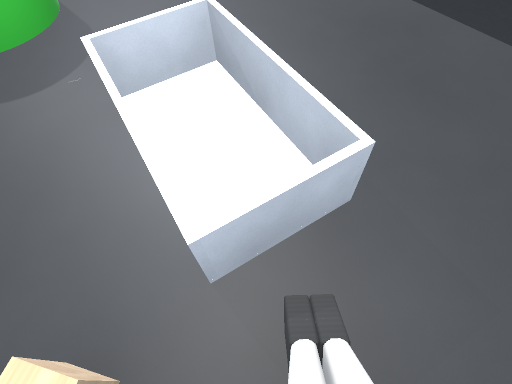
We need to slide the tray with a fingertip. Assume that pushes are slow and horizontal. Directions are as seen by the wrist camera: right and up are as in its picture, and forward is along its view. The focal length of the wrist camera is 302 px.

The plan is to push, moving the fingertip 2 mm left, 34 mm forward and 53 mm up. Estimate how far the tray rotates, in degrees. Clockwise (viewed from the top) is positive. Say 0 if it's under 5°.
-11

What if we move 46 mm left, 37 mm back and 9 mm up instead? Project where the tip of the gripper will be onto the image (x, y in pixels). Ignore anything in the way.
[152, 336]
